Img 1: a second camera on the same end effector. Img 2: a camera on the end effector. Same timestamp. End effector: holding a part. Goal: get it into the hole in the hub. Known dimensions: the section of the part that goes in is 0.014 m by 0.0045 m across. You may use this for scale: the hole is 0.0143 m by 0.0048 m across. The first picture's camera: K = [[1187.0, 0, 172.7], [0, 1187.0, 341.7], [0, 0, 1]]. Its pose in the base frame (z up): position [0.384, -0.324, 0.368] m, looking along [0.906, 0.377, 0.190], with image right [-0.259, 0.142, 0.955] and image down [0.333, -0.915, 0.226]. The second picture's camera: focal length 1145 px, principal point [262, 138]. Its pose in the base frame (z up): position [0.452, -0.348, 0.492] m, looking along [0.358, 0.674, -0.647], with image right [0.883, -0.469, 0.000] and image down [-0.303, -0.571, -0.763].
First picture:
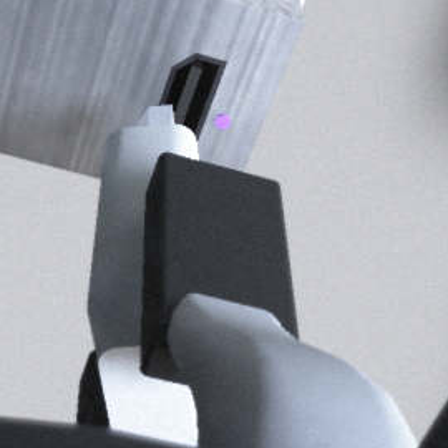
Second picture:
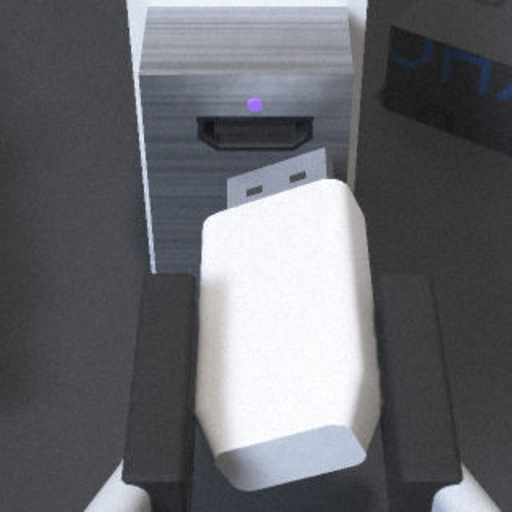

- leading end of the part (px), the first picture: [160, 155]
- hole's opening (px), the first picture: [183, 109]
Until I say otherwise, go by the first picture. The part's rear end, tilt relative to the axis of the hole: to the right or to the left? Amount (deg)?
1° left
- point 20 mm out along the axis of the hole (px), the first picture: [183, 200]
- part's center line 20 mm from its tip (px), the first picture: [155, 253]
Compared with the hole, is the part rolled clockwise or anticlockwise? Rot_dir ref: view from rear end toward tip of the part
anticlockwise
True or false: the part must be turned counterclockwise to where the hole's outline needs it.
False
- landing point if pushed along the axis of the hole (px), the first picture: [160, 130]
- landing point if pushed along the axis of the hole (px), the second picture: [281, 144]
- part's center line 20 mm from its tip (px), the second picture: [285, 285]
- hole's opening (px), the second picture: [255, 133]
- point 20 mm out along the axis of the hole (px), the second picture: [254, 238]
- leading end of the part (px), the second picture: [282, 173]
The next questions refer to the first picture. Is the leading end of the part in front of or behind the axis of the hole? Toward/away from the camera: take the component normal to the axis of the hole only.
behind
